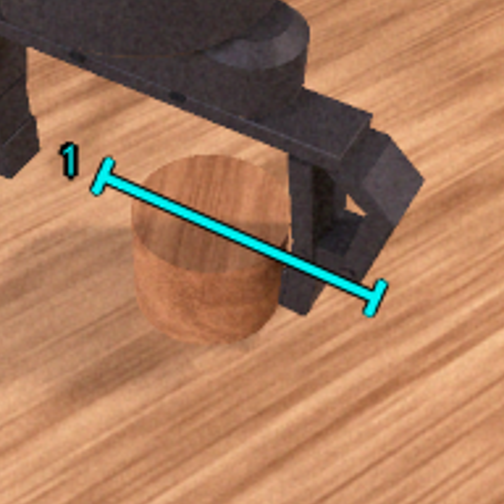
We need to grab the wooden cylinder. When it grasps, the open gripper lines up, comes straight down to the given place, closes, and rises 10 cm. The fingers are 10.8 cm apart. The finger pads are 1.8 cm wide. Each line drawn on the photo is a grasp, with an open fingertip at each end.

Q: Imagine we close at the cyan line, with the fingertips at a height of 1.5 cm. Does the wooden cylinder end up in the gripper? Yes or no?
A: Yes
